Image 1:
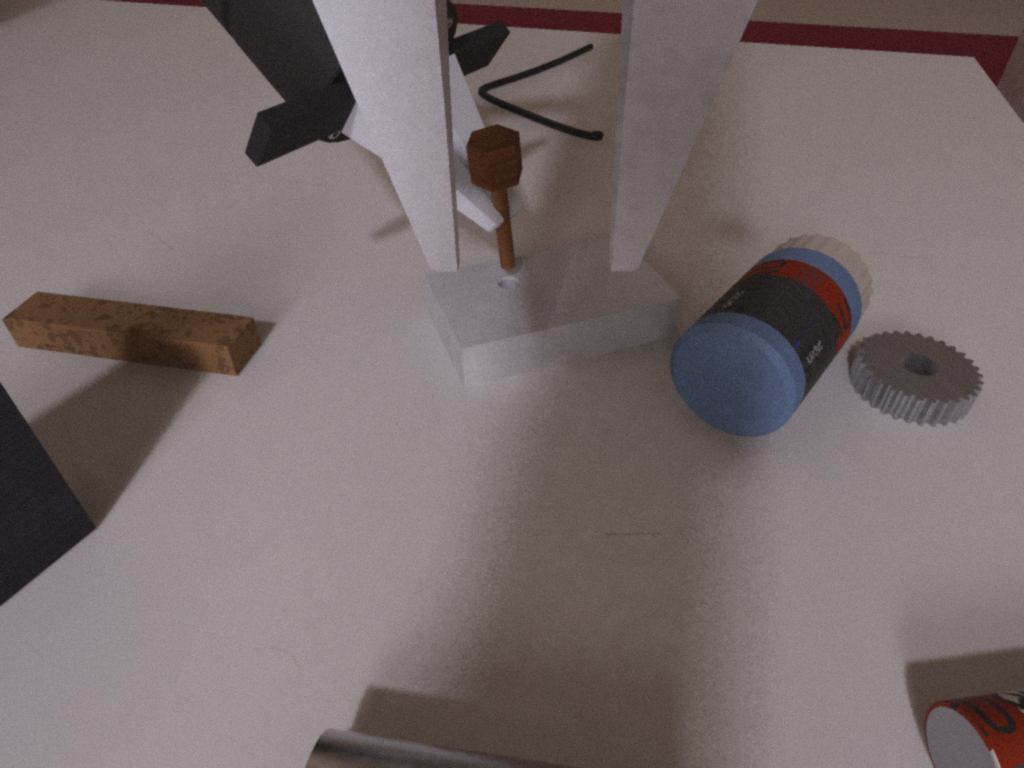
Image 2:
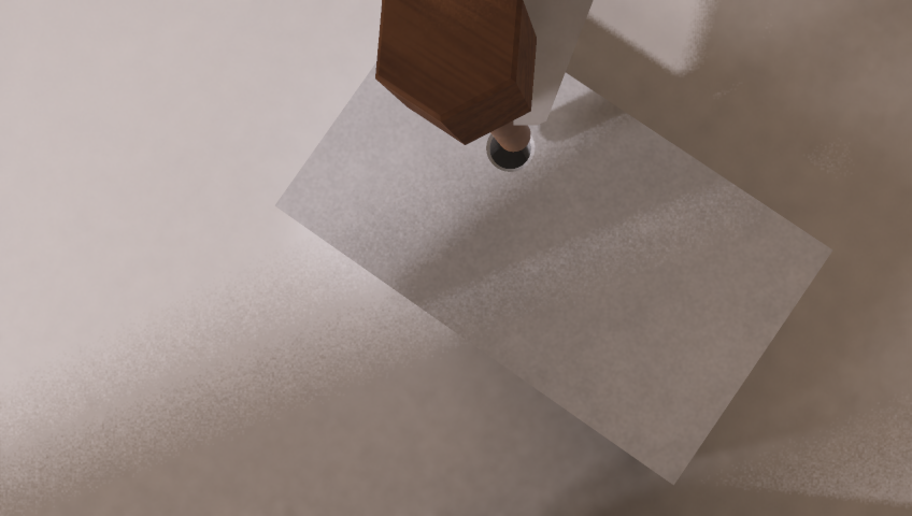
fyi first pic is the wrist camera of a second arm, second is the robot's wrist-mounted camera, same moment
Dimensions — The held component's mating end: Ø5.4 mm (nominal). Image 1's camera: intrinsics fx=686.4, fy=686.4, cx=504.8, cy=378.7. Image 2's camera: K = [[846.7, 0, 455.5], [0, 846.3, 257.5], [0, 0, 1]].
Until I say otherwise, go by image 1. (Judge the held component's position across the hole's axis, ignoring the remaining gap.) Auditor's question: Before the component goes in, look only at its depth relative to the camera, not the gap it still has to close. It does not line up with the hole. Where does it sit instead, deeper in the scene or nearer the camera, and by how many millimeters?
Deeper in the scene, 0.8 mm
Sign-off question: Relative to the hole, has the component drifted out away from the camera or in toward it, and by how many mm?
Out away from the camera, 0.8 mm
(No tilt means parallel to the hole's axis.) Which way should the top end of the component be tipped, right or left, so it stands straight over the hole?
It should be tipped right.
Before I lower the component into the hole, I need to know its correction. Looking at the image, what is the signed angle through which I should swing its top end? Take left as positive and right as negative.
-5°
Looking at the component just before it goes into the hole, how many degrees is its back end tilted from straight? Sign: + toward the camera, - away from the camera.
+8°
